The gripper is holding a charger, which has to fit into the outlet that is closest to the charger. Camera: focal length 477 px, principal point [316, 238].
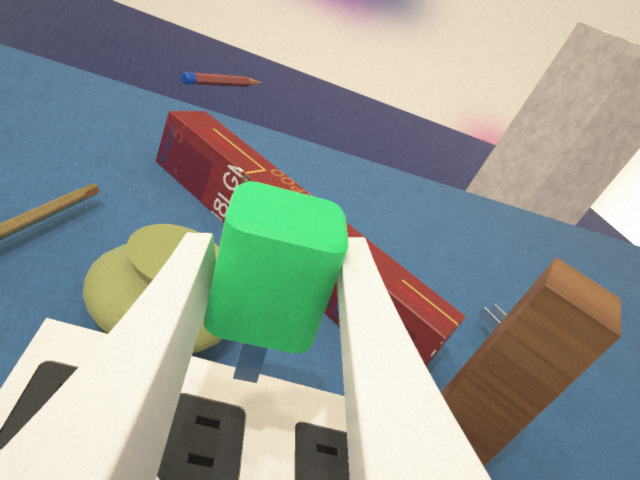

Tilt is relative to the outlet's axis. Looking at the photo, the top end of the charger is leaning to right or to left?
left

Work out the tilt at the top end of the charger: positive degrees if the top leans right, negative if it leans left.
-7.8°

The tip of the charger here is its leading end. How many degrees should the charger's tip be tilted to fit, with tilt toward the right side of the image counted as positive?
-7.8°

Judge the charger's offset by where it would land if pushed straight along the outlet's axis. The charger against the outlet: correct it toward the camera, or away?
toward the camera

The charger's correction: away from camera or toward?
Toward the camera.

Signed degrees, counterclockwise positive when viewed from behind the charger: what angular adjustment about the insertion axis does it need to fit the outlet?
+2.4

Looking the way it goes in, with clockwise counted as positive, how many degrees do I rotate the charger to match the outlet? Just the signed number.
-2.4

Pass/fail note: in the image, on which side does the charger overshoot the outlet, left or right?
Right

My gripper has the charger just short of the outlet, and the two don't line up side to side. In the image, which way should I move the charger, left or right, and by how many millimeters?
Left, 0.9 mm

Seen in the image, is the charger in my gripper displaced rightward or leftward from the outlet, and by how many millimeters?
Rightward, 0.9 mm
